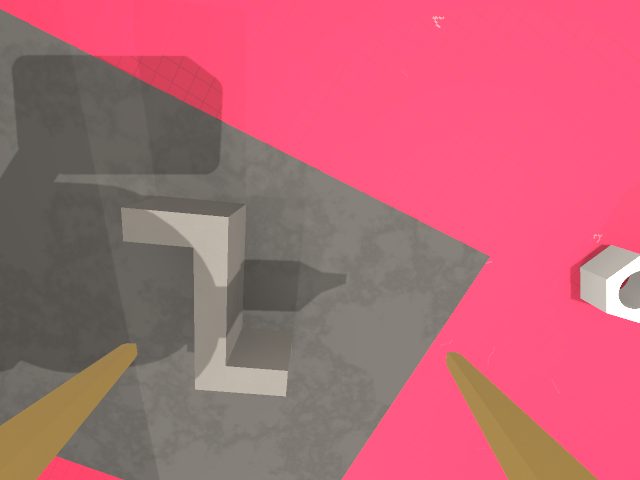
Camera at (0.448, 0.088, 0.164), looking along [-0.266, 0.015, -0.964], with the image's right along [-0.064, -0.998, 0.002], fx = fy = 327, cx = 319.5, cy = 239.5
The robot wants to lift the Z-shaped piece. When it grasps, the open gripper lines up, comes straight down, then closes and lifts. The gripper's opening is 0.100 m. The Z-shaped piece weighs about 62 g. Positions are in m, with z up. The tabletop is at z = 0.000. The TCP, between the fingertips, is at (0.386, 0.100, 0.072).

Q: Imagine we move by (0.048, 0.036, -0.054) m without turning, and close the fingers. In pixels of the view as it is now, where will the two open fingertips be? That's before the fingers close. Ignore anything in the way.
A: (97, 186) and (323, 194)

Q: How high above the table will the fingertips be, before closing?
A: 0.018 m

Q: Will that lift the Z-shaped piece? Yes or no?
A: No
